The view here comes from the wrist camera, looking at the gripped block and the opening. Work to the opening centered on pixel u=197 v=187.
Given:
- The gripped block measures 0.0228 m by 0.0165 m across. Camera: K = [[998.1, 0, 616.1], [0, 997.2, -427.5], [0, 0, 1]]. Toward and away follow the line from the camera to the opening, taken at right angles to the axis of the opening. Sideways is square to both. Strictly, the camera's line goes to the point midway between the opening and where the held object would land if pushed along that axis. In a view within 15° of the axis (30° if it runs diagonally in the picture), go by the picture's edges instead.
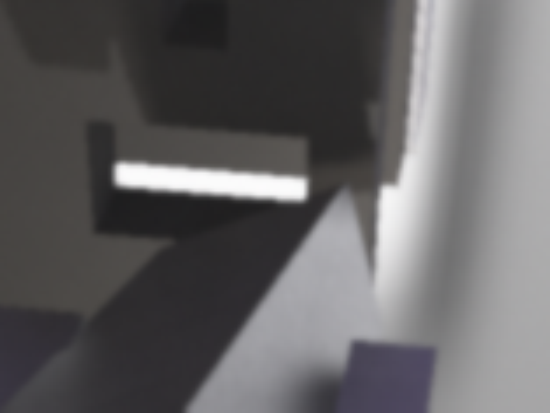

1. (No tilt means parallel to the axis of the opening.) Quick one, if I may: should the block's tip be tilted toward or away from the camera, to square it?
Toward

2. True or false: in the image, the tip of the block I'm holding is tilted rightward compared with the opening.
True

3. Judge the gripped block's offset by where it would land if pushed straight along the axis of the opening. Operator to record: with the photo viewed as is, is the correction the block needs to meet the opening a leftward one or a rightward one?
Leftward

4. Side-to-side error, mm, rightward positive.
12 mm

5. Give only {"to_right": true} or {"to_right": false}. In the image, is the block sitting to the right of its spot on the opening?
{"to_right": true}

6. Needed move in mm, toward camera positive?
3 mm

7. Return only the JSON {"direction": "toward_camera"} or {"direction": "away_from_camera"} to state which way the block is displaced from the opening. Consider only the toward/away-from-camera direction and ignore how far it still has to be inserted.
{"direction": "away_from_camera"}

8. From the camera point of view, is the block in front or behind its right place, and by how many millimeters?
Behind, 3 mm

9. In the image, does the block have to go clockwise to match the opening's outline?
Yes.

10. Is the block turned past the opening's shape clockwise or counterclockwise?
counterclockwise

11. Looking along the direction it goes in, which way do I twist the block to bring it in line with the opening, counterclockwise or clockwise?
Twist it 26° clockwise.
